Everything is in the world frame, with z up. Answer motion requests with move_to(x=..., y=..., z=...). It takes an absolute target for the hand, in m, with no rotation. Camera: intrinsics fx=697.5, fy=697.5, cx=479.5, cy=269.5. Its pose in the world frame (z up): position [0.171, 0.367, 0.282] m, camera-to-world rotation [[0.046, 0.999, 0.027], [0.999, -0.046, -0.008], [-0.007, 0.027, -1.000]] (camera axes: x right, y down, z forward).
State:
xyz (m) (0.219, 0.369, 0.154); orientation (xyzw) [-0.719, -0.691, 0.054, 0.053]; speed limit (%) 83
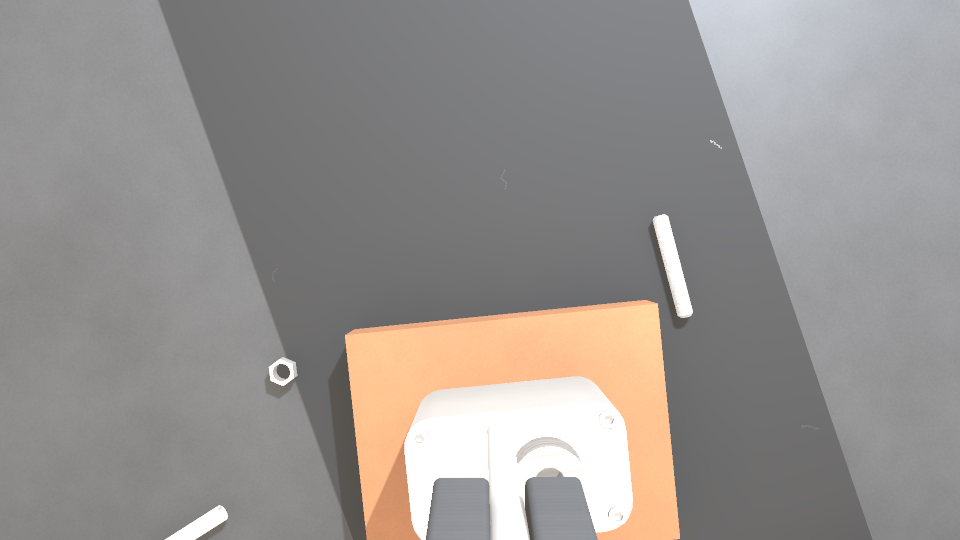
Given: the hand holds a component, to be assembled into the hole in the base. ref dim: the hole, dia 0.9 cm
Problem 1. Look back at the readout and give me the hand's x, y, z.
(0.219, 0.369, 0.154)
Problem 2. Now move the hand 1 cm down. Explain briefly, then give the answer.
Now at (0.219, 0.369, 0.154)
Move by (0.000, 0.000, -0.010)
x: 0.219 + 0.000 = 0.219
y: 0.369 + 0.000 = 0.369
z: 0.154 - 0.010 = 0.144
So: move_to(x=0.219, y=0.369, z=0.144)
